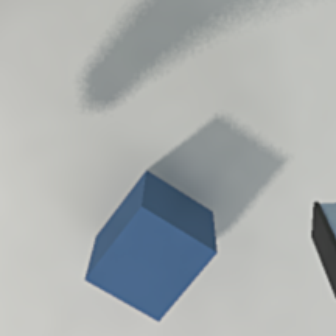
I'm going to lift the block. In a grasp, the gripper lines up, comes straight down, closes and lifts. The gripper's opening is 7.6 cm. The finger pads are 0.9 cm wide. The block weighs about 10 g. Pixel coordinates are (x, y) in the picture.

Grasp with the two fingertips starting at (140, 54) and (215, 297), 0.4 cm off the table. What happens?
It slips out as the fingers close.
